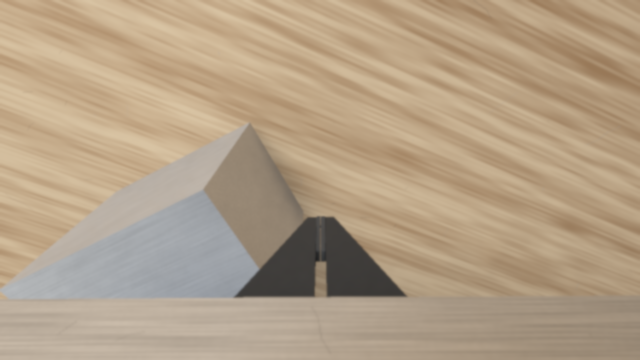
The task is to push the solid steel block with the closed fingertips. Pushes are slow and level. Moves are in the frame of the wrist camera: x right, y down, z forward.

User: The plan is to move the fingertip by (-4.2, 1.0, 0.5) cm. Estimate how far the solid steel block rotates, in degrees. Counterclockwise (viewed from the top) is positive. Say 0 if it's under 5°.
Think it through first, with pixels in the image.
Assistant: The push goes from (321, 221) to (197, 249).
In the image, it goes mostly left.
The center of mass is at (186, 241). Projected to the push's height, it's at (155, 292).
The push's line passes above the center of mass.
Pushing left, above the center of mass, turns it counterclockwise.
Answer: 10

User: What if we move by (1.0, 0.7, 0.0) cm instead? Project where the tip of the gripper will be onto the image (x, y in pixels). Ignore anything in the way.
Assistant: (352, 244)

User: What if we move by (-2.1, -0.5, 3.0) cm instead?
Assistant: (269, 200)

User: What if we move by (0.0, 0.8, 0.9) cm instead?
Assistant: (320, 240)

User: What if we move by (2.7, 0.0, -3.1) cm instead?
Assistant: (432, 235)
